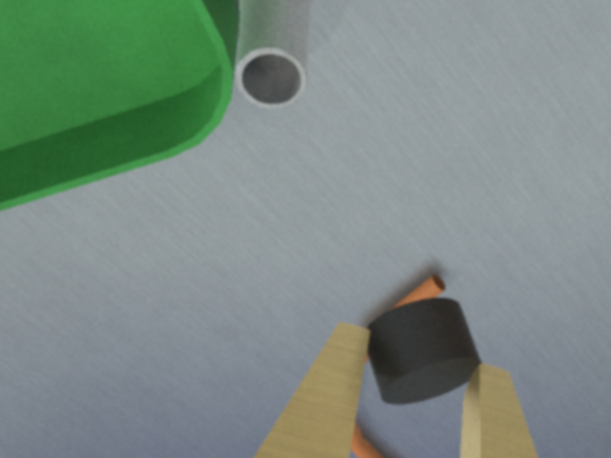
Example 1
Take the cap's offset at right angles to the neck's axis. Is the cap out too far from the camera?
Yes
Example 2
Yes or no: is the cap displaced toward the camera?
No
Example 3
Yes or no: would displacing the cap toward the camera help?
Yes
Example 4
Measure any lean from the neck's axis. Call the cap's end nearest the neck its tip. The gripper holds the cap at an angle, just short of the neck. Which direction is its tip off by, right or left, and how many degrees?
Left, 14 degrees
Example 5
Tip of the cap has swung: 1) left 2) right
1
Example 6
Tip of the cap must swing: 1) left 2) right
2
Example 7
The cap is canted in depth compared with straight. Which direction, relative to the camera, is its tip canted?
Toward the camera
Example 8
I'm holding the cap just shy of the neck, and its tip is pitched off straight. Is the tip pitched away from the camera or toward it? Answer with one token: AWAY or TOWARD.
TOWARD
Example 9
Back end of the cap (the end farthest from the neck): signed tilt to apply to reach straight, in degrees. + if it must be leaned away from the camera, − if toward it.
-23°
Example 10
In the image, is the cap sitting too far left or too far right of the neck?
Right
